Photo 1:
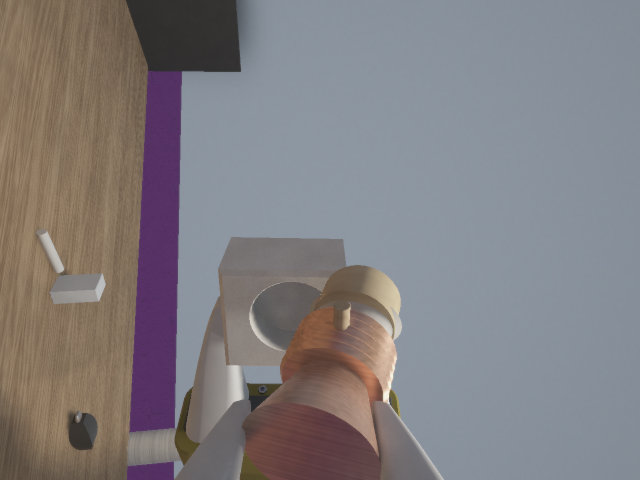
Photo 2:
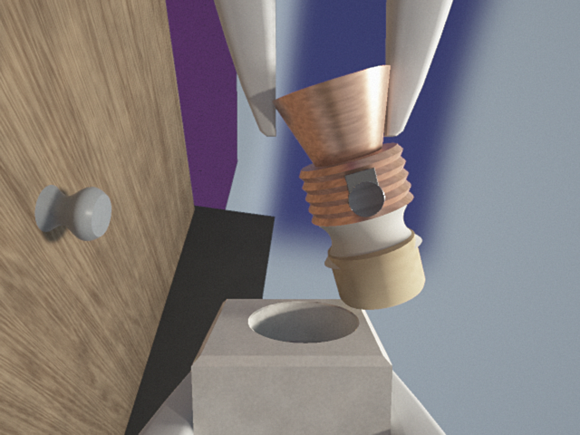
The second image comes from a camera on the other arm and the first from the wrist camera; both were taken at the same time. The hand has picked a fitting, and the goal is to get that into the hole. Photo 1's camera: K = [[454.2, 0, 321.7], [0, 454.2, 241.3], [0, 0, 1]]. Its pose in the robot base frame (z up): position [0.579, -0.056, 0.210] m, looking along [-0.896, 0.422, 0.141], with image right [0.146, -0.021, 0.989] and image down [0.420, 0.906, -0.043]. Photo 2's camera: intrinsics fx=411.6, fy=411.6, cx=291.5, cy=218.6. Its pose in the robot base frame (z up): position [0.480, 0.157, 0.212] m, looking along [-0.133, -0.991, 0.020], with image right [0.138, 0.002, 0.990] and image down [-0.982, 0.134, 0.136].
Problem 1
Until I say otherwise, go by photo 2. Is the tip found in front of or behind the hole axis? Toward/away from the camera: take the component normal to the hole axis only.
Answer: Behind
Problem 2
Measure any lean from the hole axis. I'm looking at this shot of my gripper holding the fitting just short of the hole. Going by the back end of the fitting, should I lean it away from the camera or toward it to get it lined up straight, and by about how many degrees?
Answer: Away from the camera, 7.4°
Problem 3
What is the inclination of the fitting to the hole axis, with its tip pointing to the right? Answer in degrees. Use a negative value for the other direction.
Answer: 15.3
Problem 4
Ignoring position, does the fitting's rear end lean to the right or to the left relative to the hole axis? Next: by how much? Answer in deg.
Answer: Left, 15.3°
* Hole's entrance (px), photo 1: (291, 318)
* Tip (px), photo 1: (362, 296)
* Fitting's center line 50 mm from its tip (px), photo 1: (325, 405)
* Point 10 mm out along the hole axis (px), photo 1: (290, 334)
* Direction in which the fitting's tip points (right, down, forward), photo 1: [0.27, -0.48, 0.83]
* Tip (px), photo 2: (381, 289)
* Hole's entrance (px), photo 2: (303, 319)
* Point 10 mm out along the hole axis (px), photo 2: (303, 286)
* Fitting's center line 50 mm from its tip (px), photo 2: (342, 136)
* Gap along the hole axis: 4.9 mm
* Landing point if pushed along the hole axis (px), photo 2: (381, 303)
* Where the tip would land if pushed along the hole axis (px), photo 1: (361, 289)
